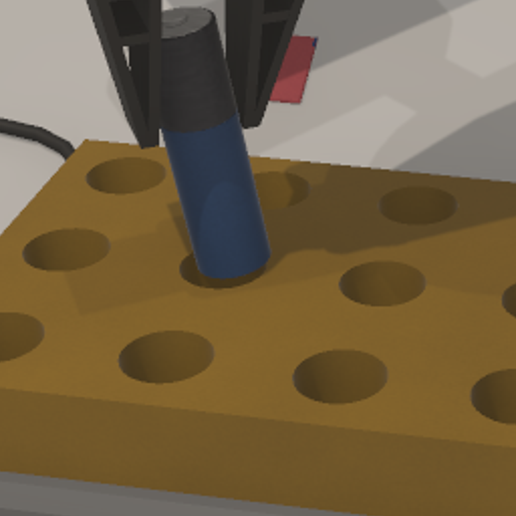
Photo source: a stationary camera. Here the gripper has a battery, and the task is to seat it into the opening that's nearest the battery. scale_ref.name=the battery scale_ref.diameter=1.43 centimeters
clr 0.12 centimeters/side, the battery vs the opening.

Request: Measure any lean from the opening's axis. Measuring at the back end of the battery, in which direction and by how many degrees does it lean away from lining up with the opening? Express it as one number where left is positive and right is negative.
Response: +8°
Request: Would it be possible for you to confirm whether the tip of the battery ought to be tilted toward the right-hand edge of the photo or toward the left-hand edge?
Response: It ought to be tilted toward the left-hand edge.
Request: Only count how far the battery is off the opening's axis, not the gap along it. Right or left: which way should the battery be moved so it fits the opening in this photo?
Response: left
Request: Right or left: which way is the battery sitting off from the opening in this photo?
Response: right
